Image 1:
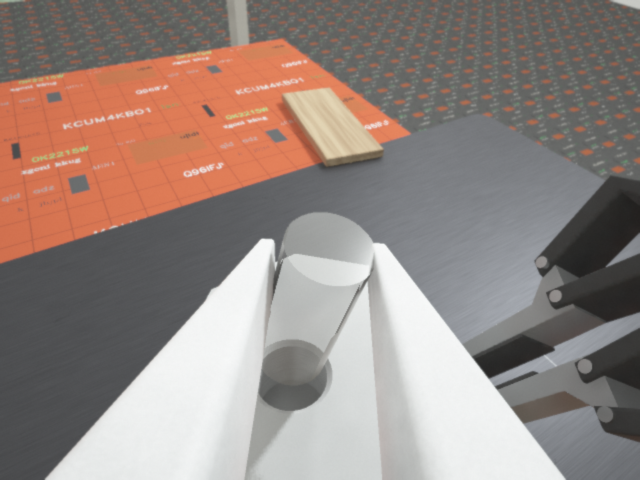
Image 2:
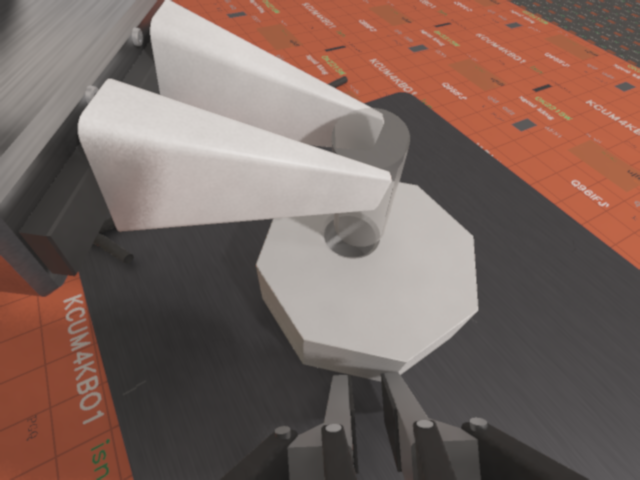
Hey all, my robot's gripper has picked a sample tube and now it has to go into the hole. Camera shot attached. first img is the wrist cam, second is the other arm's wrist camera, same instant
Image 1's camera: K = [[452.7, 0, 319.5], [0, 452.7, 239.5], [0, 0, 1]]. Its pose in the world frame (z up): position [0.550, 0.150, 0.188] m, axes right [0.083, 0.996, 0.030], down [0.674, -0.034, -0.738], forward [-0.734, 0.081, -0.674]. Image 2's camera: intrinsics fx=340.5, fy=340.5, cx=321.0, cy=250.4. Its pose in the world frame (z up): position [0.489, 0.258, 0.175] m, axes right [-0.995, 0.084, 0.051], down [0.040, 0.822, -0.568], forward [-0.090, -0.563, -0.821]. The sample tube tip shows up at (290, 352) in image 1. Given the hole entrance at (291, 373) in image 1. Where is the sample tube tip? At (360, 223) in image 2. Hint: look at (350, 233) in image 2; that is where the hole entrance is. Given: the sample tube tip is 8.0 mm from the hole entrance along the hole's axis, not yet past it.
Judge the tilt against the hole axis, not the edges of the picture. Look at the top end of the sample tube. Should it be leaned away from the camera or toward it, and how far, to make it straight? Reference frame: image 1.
Away from the camera, 7 degrees
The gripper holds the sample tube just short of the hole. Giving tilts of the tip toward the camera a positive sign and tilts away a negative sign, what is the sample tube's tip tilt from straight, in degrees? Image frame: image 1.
-7°
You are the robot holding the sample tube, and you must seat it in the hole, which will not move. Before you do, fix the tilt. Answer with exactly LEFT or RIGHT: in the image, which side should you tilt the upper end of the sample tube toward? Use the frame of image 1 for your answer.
LEFT
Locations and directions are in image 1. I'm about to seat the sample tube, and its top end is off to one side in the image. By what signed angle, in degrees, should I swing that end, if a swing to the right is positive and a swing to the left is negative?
-11°
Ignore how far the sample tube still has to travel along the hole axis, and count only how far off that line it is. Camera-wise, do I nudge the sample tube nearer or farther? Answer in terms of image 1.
nearer
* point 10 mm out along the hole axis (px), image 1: (290, 359)
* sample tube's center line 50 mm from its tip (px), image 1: (321, 272)
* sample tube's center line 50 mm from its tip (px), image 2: (367, 159)
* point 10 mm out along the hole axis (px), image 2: (352, 221)
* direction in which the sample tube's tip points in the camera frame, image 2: [0.05, 0.40, 0.92]
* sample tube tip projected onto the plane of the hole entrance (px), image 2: (357, 233)
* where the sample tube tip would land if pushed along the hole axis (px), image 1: (291, 364)
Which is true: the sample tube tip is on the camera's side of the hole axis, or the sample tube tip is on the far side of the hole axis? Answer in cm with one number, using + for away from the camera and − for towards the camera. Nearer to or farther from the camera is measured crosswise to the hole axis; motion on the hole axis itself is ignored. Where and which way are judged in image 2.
0.1
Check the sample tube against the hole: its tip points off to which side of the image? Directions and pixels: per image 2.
Right
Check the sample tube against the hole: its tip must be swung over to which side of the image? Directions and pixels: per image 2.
Left
